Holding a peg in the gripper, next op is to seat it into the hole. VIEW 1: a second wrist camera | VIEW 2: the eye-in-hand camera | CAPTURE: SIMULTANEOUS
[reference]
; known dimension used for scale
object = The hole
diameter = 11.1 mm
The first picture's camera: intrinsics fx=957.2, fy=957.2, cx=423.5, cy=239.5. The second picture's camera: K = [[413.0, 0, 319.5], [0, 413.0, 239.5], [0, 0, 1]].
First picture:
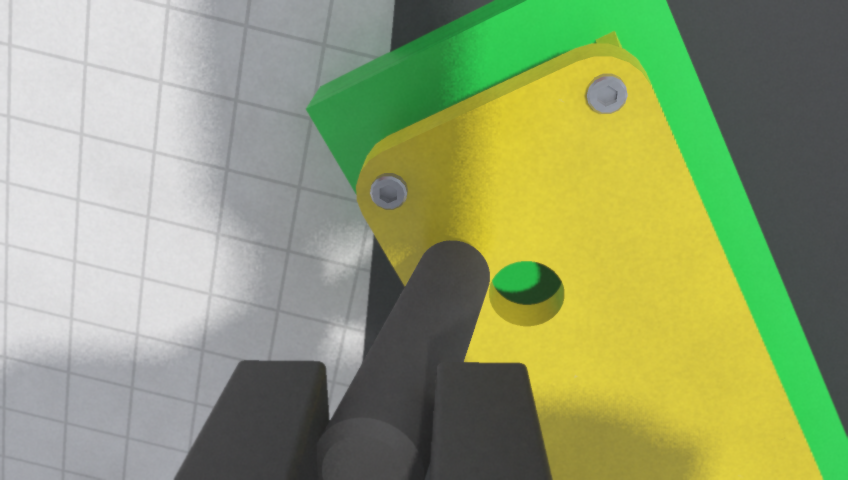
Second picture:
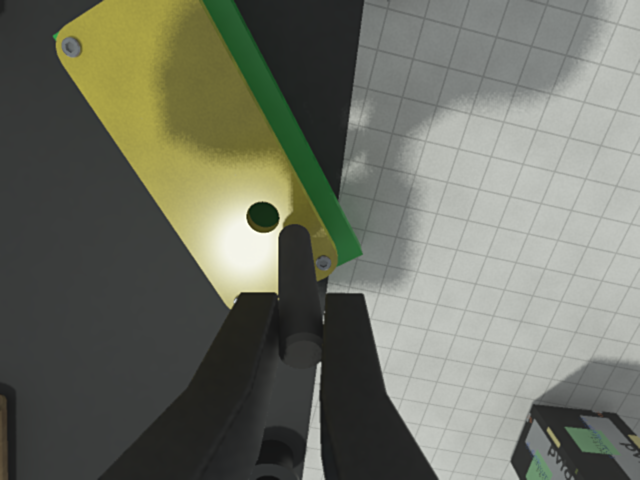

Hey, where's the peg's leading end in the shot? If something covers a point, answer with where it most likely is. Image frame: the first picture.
[454, 272]
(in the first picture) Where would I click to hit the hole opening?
[526, 294]
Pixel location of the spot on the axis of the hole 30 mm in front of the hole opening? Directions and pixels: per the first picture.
[525, 419]
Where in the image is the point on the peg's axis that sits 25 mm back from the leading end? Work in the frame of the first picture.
[422, 345]
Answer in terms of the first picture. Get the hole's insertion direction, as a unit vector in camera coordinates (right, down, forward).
[0.10, -0.45, 0.89]
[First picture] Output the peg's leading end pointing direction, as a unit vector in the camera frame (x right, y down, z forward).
[0.18, -0.31, 0.93]
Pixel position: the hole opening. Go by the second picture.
[262, 217]
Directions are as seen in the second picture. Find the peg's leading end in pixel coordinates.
[294, 236]
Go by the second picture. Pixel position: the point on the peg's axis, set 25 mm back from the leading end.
[297, 279]
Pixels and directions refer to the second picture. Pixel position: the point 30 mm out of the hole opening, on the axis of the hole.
[249, 251]
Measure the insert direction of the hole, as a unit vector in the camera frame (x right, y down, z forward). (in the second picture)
[-0.01, -0.35, 0.94]
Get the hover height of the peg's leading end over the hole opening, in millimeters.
4.0 mm
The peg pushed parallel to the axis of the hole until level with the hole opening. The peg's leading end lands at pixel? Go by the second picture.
[294, 232]
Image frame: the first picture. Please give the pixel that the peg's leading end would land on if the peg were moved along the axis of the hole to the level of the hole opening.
[456, 259]
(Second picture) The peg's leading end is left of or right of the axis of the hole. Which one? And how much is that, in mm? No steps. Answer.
Right, 11.4 mm
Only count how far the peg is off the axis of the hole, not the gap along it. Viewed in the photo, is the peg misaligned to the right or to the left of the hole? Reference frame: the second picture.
Right
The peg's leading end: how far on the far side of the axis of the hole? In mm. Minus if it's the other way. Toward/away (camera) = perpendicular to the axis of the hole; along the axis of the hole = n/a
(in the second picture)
+2.2
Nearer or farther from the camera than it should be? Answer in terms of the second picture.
farther
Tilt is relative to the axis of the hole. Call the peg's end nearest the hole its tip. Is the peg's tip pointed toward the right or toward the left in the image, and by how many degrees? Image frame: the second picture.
Toward the left, 7°
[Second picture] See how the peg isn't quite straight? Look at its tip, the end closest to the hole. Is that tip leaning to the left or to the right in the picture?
Left
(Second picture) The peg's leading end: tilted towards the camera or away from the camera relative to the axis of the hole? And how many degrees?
Towards, 7 degrees
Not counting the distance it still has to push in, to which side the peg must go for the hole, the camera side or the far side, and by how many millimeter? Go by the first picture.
To the far side, 4.9 mm.
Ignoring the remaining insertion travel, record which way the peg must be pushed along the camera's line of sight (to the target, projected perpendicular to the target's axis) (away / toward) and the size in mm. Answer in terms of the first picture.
Away, 4.9 mm
